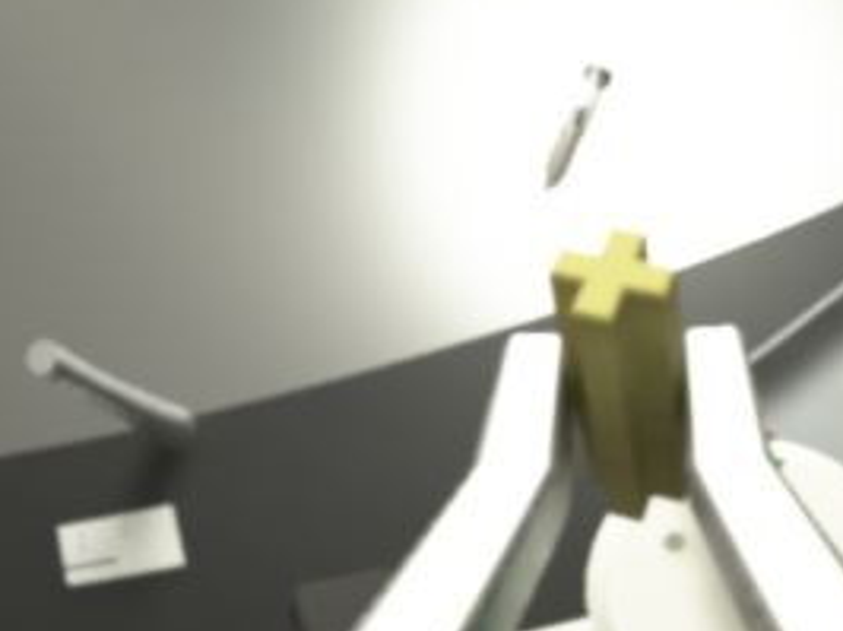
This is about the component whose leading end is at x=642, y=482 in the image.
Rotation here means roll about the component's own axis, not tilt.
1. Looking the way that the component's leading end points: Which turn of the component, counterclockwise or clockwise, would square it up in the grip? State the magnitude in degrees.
counterclockwise, 16.9 degrees
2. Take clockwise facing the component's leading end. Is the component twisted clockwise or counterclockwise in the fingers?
counterclockwise
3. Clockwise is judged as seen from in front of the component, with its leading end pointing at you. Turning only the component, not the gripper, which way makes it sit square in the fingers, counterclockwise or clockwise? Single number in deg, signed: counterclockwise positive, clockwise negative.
-16.9
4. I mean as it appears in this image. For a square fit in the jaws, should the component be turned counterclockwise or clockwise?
counterclockwise
